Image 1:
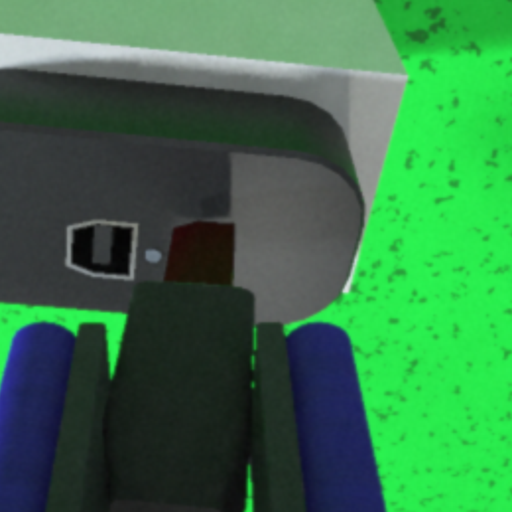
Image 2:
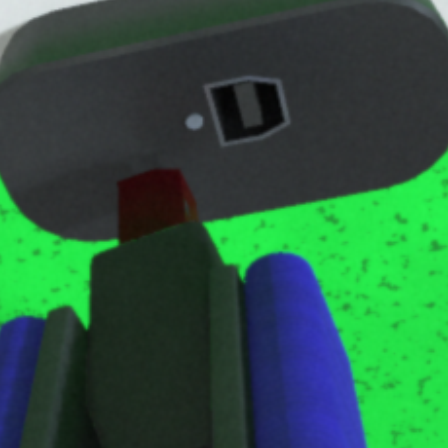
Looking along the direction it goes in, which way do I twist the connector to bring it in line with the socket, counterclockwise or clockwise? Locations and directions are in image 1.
Twist it 6° clockwise.

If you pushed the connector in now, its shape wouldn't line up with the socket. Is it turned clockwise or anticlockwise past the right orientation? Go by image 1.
It's turned anticlockwise past it.

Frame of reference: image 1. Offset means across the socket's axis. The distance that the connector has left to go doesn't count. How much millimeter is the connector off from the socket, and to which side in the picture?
12.5 mm to the right

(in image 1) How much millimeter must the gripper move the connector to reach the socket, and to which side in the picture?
12.5 mm to the left

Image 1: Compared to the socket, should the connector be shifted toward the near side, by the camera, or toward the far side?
Toward the far side, 6.1 mm.

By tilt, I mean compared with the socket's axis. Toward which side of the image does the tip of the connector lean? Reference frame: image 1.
Right

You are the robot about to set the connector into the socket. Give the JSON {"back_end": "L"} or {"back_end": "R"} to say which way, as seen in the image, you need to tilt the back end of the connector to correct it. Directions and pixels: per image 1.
{"back_end": "R"}
